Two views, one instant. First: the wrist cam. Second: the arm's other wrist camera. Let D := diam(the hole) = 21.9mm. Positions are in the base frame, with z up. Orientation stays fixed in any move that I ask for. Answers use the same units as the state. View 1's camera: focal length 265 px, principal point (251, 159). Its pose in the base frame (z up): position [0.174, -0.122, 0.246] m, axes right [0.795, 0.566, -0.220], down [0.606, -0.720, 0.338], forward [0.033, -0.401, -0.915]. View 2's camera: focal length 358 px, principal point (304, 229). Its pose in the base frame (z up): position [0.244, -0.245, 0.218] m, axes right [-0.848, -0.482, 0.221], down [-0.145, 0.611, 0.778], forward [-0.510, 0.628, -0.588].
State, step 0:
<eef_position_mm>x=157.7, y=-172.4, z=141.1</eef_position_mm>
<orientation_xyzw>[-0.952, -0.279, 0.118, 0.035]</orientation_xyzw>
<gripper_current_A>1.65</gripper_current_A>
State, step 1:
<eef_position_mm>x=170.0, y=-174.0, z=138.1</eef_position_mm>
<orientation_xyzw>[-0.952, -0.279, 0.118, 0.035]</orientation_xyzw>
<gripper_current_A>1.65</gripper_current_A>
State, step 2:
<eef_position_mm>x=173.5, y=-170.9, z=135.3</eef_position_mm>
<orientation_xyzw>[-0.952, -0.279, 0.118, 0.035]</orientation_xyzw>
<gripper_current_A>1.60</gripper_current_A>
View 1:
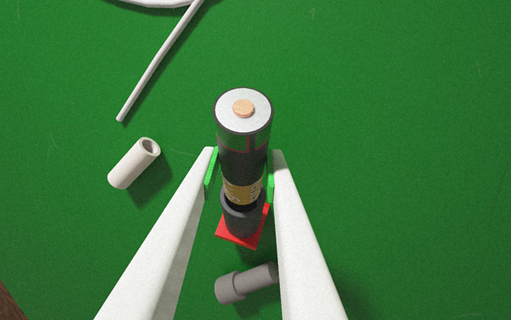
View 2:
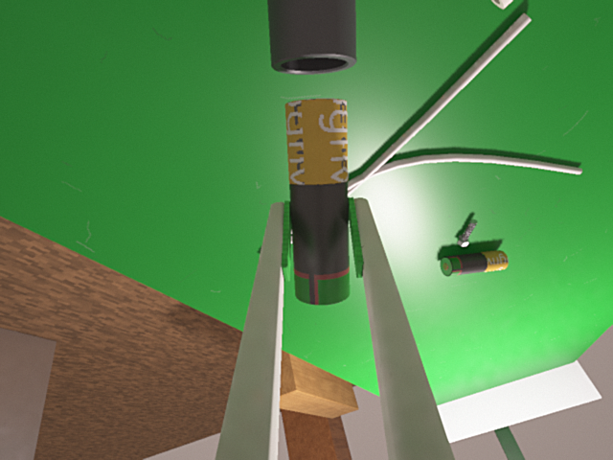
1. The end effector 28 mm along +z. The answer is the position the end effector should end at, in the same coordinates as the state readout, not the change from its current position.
x=173.5, y=-170.9, z=163.3

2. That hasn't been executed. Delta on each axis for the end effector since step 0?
x=15.8, y=1.5, z=-5.8
